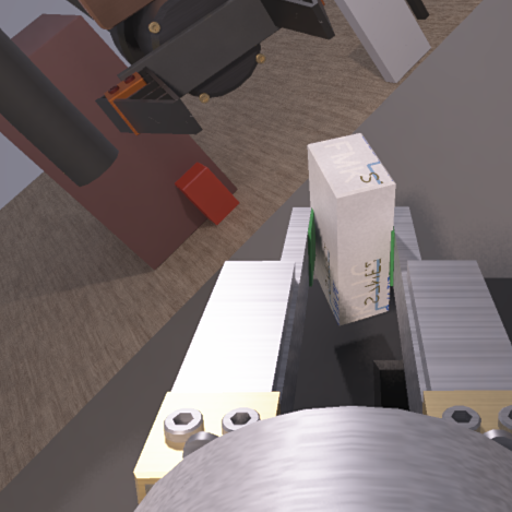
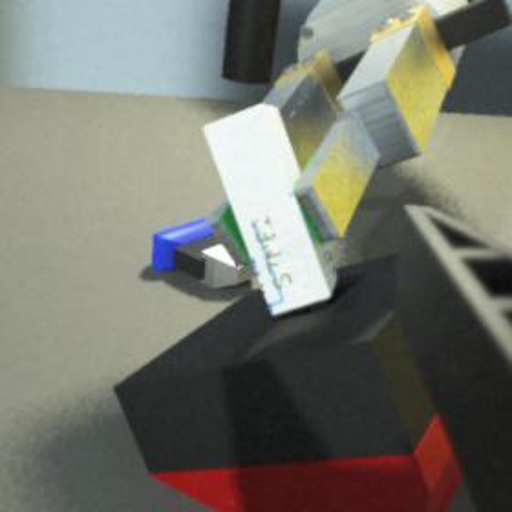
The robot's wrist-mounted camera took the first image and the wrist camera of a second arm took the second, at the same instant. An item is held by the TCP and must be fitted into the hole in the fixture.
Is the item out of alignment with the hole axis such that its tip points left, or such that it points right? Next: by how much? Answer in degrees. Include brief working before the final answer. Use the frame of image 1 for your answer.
Tip at (350, 291)
30 mm back along its center line: (349, 219)
If it were straight, that would be at (349, 216)
The difference has a component of 0.6 px right
At about 3.61 px/mm, that's 0.6 / 3.61 = 0.2 mm
Its rear end leans asin(0.2 / 30) = 0° that way
So: 0 deg

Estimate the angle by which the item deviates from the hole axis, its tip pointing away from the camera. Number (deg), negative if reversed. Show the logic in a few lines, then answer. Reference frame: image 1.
Tip at (350, 291)
30 mm back along its center line: (349, 219)
If it were straight, that would be at (349, 216)
The difference has a component of 2.6 px closer to the camera
At about 2.37 px/mm, that's 2.6 / 2.37 = 1.1 mm
Its rear end leans asin(1.1 / 30) = 2° that way, so its tip points farther from the camera
So: +2

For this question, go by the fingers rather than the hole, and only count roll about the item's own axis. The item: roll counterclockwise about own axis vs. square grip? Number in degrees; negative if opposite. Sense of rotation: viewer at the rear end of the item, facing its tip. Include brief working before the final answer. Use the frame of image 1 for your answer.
Across its tip, its midline runs from (327, 297) to (371, 285)
Square in the fingers, that would run from (326, 291) to (373, 291)
So it's rolled about 21° counterclockwise
So: +21

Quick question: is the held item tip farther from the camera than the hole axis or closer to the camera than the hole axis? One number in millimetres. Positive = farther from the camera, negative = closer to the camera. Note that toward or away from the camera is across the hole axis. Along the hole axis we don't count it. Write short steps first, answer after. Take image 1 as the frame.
Image 1: tip at (350, 291), hole at (423, 411)
Image 2: tip at (307, 296), hole at (312, 298)
Let g be the gap along the axis, d the offset away from image 1's camera, and s the offset to the right in image 1
s ≈ -22.8 mm
In image 1 it looks 31.0 mm out along the axis: 0.55 g + 0.83 d + 0.09 s = 31.0
In image 2 it looks 0.9 mm out along the axis: 0.98 g - 0.17 d + 0.12 s = 0.9
Solving: g = 9.5 mm, d = 33.5 mm
So: +33.5

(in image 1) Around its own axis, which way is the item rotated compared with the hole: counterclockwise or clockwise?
Counterclockwise

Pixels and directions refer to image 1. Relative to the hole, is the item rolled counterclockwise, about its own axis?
Yes
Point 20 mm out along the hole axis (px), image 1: (429, 366)
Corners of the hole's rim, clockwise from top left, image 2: (261, 322), (303, 289), (361, 275), (323, 308)
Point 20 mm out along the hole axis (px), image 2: (290, 240)
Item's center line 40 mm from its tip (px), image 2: (254, 152)
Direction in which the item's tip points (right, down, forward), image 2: [0.35, 0.94, 0.07]
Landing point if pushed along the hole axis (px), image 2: (320, 330)
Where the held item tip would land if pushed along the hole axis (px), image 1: (350, 312)
